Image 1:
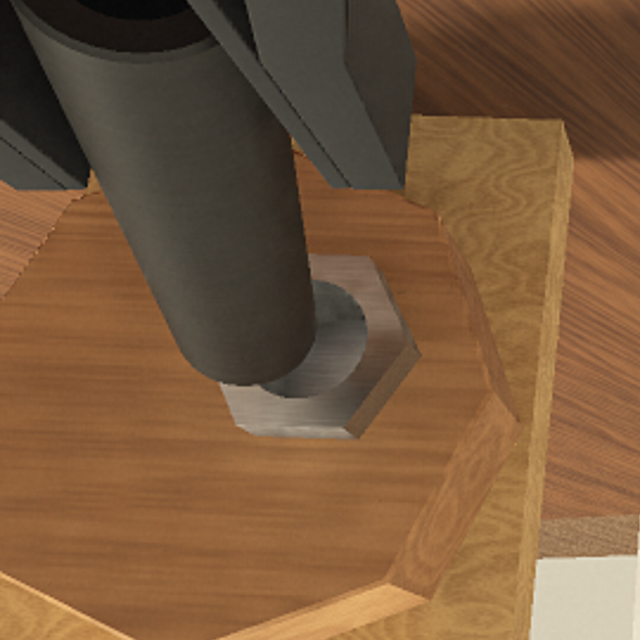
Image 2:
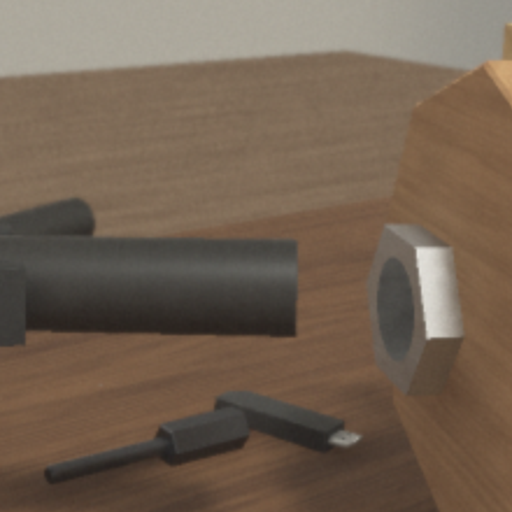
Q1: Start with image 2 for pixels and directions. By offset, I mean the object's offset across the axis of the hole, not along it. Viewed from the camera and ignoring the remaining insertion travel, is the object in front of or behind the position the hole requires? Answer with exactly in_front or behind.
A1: in_front

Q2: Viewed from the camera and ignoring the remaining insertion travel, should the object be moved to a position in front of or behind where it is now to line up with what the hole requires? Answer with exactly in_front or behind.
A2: behind

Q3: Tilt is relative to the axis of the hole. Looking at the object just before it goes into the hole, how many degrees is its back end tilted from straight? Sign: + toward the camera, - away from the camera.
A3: -17.0°

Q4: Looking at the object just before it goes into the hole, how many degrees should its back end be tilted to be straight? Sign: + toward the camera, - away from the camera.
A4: +17.0°

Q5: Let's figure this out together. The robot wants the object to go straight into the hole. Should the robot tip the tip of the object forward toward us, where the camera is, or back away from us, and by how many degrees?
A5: Back away from us, 17.0 degrees.

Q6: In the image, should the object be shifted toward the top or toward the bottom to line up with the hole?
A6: Toward the bottom

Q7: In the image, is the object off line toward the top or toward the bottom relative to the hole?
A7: Toward the top

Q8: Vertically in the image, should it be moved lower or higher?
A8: Lower

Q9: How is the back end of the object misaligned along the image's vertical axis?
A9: Tilted up

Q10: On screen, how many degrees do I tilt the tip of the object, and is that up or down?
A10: 2.9°, up

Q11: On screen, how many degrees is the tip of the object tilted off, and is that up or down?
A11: 2.9°, down
